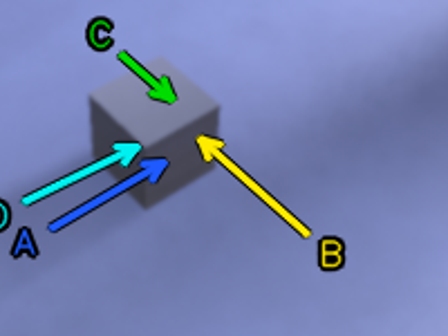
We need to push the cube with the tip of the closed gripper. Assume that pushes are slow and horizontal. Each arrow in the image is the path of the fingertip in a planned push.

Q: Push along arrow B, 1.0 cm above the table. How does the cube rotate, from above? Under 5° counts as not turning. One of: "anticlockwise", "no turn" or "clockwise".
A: anticlockwise
